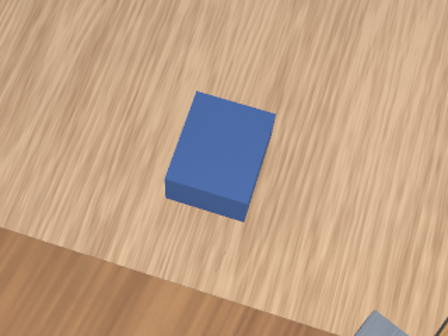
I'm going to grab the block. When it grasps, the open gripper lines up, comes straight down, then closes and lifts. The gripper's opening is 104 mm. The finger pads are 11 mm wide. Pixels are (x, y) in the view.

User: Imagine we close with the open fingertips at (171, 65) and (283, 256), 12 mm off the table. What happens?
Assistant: It's held firmly, and lifts cleanly.
